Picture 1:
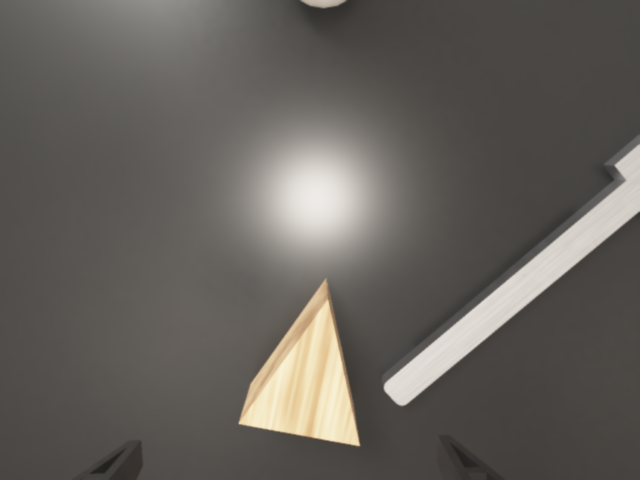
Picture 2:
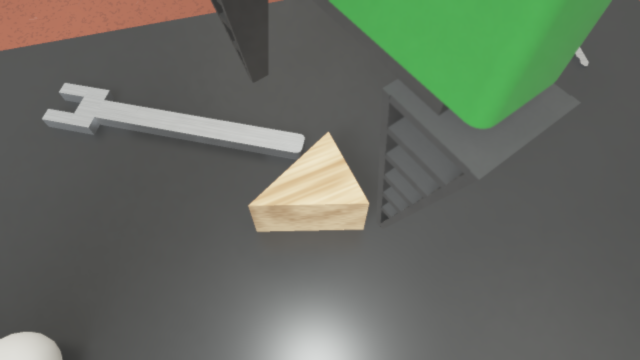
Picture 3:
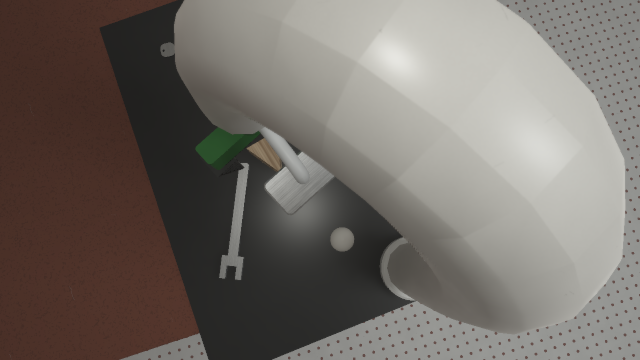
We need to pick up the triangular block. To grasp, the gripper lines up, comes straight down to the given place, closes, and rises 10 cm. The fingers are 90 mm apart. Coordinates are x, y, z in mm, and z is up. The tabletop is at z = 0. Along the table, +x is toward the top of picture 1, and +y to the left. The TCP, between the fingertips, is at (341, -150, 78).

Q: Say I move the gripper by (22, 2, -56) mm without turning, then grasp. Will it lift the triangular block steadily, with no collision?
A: Yes.

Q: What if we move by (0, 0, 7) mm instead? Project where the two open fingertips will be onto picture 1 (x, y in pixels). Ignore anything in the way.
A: (132, 468) and (443, 462)

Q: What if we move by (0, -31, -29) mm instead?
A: (255, 405) and (502, 401)

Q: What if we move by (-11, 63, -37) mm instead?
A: (14, 423) and (248, 419)

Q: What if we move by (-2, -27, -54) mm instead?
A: (253, 380) and (469, 376)

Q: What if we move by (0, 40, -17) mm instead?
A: (42, 423) and (307, 418)

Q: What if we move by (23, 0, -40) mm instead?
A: (176, 335) and (413, 331)
